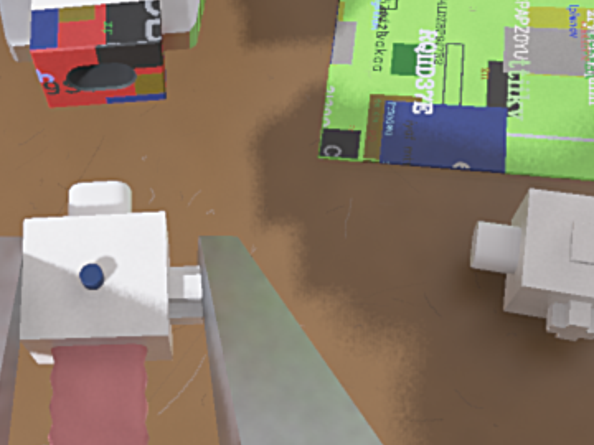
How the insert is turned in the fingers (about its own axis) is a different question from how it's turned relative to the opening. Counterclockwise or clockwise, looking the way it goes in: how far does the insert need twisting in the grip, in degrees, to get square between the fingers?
clockwise, 7 degrees
